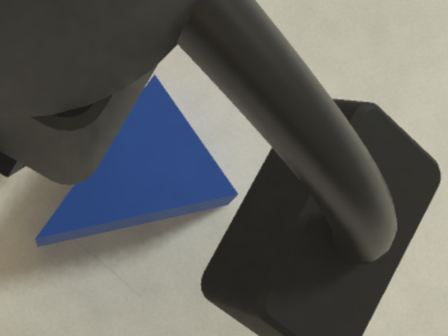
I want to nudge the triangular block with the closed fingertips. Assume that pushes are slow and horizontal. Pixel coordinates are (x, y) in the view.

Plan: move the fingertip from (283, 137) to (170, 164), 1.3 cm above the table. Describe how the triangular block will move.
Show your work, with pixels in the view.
In the view, it goes mostly left.
The center of mass is at (140, 174).
The push's line passes through the center of mass.
Pushing left, through the center of mass, slides it with almost no turn.
Answer: It slides along with almost no turn.
